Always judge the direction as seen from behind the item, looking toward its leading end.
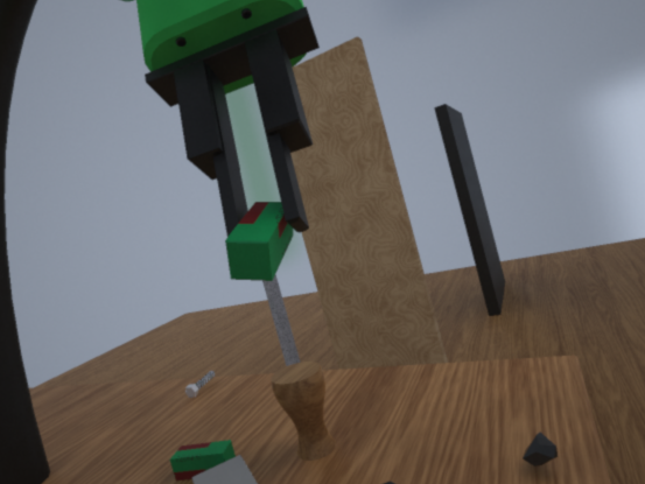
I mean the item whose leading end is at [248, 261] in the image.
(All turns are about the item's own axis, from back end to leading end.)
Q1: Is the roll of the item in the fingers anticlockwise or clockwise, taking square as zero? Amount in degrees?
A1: Anticlockwise, 16.1°
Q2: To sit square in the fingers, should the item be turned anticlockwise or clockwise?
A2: Clockwise
